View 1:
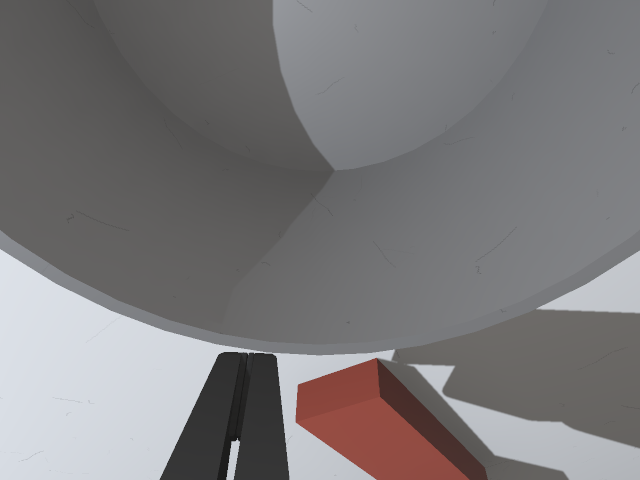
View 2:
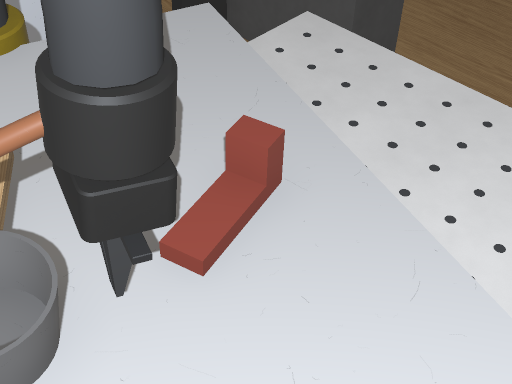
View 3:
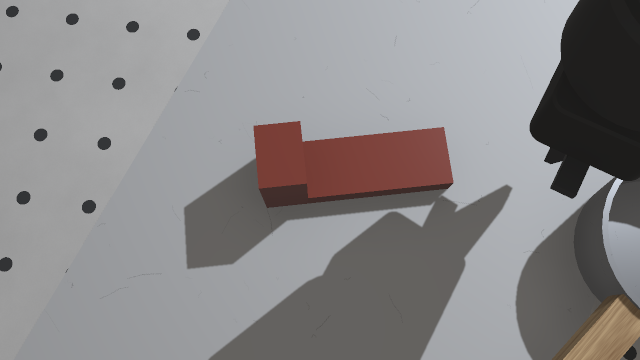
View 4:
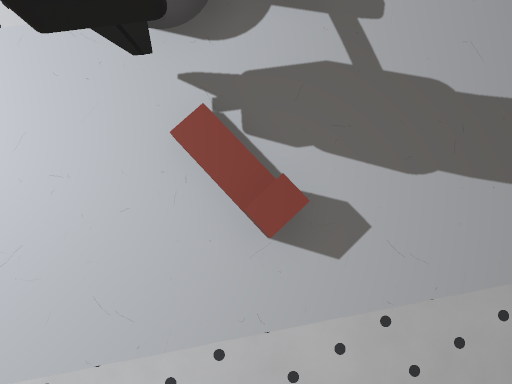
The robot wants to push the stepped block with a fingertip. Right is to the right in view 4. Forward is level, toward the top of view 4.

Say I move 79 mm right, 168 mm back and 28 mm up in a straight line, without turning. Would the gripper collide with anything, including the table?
No
